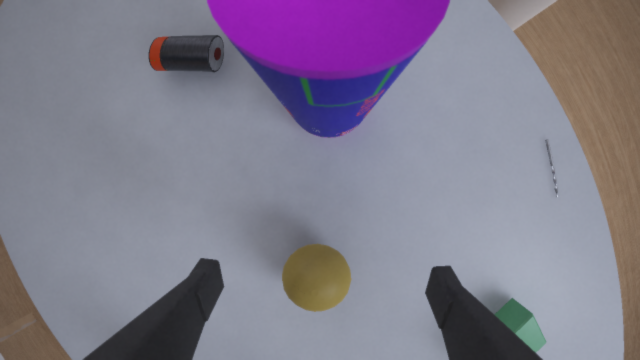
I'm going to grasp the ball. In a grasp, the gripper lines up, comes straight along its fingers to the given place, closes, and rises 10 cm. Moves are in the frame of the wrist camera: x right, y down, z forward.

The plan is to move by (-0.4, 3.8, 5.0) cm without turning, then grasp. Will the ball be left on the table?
Yes.
